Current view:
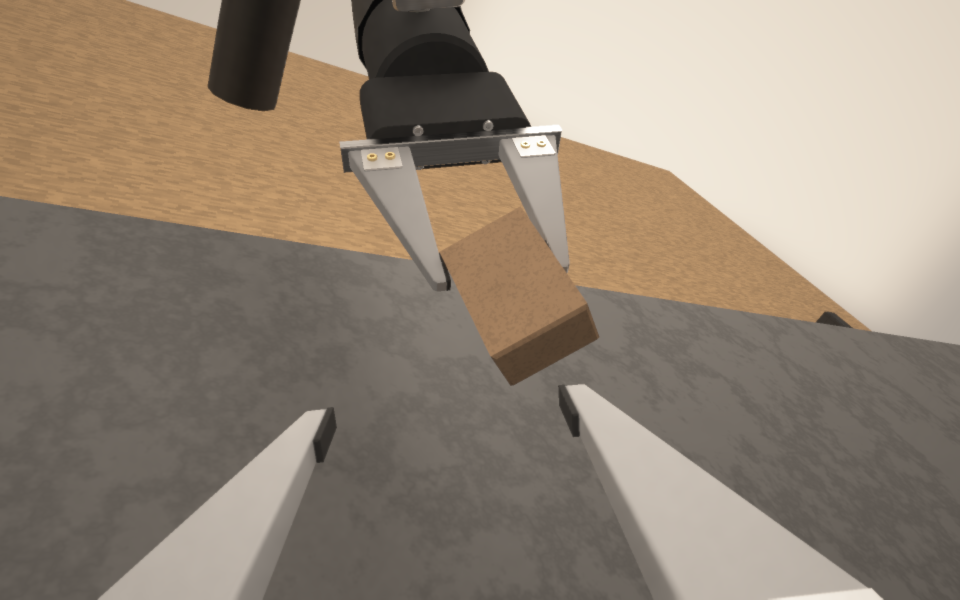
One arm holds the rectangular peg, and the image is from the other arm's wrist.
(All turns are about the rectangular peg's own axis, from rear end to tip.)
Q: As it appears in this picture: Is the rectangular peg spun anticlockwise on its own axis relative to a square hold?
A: Yes
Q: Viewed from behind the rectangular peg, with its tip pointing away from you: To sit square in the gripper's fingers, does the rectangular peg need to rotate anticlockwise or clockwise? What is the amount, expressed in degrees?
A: 24° anticlockwise
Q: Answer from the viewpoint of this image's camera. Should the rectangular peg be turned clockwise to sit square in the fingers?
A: Yes
